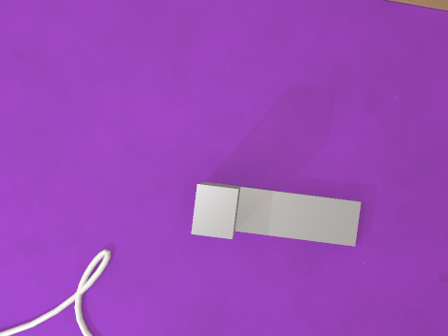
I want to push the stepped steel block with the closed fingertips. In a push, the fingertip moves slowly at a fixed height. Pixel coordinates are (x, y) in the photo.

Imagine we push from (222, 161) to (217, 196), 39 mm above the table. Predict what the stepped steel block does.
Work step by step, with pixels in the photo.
In the photo, it goes mostly down.
The center of mass is at (249, 211).
The push's line passes left of the center of mass.
Pushing down, left of the center of mass, turns it counterclockwise.
Answer: It slides, and turns counterclockwise by about 10° (seen from above).
